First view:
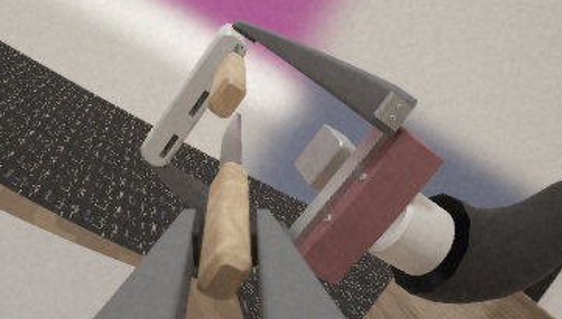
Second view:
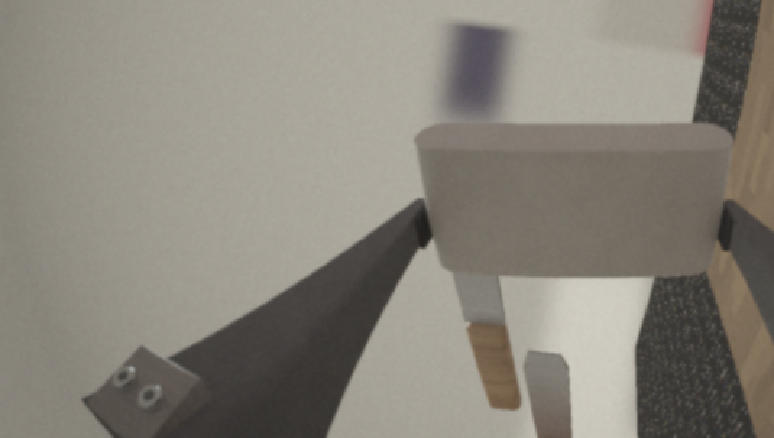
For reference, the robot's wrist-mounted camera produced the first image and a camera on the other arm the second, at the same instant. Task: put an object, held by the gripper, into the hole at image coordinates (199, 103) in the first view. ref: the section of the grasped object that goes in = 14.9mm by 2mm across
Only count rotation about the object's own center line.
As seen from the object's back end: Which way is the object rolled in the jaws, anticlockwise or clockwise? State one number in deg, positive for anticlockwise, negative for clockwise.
-30.3
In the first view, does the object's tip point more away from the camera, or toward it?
Away
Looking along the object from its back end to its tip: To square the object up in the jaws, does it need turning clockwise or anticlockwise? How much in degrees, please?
Anticlockwise, 30.3°
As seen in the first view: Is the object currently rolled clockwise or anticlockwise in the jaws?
Clockwise
